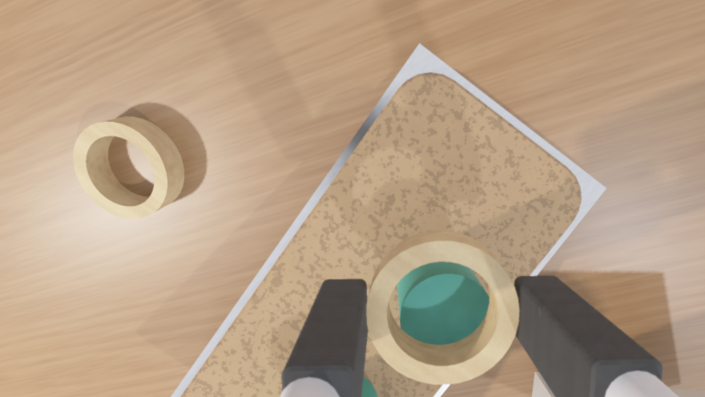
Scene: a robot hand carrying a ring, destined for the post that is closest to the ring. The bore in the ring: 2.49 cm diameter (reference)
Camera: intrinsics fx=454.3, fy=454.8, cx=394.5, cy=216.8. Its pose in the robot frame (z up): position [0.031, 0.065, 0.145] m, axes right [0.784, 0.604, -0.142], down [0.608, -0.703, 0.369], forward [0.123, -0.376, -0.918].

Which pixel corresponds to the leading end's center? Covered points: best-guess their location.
(439, 297)

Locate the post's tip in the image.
(447, 319)

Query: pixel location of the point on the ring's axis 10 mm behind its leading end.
(442, 314)

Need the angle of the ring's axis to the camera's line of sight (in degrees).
21.4

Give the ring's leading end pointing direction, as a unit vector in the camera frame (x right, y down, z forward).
[0.03, -0.19, 0.98]

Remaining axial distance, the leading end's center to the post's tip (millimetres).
3 mm

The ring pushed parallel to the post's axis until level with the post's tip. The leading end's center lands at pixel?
(437, 294)

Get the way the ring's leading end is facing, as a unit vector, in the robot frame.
[0.03, -0.22, -0.98]

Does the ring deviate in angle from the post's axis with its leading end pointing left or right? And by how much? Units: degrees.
2.8° right

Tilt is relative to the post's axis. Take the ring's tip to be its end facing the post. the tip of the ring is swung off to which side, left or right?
right

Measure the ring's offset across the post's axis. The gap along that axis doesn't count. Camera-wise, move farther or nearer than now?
Farther

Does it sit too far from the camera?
No.

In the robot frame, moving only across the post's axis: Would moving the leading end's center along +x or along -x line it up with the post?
+x

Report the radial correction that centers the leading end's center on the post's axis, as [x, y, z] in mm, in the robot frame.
[6.2, -3.6, 1.1]

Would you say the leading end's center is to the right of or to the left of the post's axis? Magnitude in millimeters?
0 mm

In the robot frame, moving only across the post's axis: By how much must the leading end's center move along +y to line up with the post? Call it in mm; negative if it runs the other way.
-4

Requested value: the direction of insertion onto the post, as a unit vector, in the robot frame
[0.01, -0.27, -0.96]

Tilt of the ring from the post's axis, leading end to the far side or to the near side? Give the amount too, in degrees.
0.8° to the near side

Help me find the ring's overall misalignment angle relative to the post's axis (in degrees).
3.0
